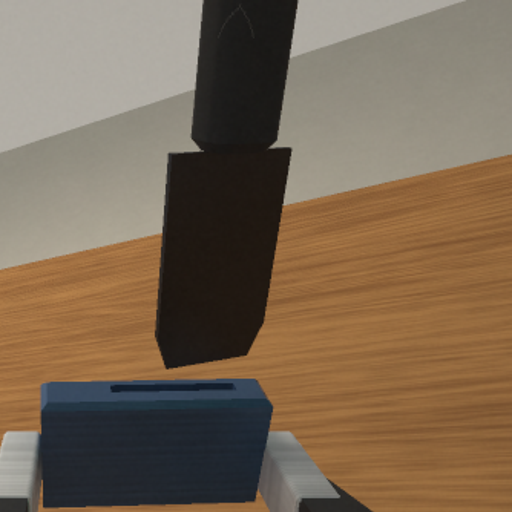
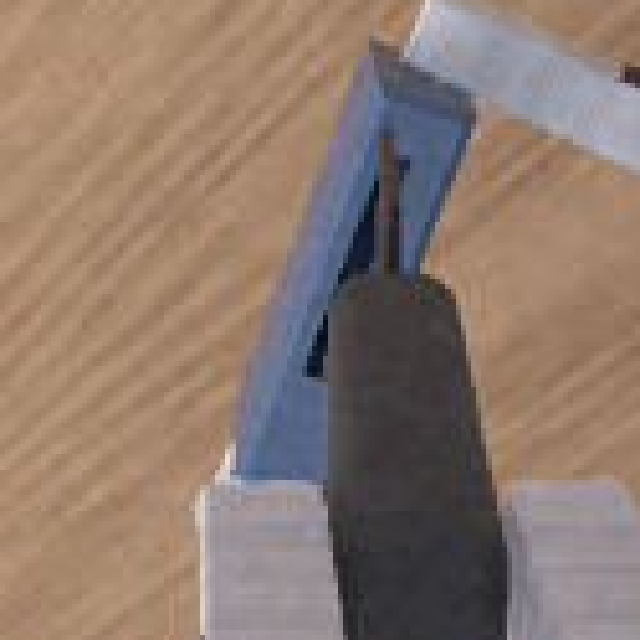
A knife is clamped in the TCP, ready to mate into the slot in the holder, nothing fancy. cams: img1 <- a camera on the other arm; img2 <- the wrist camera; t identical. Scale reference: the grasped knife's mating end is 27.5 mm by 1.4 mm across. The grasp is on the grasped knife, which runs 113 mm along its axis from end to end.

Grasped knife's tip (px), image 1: (206,361)
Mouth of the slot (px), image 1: (173,387)
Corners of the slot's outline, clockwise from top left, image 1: (109,385), (233,382), (236,389), (111,392)
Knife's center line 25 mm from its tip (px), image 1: (219,252)
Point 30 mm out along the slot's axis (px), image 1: (185,261)
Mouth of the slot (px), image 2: (356,269)
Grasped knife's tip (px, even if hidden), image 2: (380,228)
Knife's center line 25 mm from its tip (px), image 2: (386,286)
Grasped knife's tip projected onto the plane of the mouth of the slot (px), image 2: (378,214)
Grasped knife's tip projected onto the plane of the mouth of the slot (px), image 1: (203,387)
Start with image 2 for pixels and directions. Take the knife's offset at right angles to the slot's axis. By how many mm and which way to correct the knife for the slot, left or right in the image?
3.8 mm left
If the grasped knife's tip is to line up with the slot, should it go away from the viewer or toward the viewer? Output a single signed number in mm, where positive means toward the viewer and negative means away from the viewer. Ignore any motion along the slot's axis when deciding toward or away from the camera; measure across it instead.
-6.2
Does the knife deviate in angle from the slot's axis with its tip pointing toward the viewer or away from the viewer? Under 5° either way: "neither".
neither
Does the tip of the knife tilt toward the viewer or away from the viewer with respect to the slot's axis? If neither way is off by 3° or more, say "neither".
neither
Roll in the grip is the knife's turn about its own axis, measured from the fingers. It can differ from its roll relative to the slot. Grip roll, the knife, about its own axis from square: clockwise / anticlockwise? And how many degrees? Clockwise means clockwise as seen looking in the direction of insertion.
0°
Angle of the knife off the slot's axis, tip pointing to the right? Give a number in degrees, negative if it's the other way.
1
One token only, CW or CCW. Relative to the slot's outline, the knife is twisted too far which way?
CCW
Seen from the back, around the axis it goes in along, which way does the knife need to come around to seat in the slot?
Clockwise
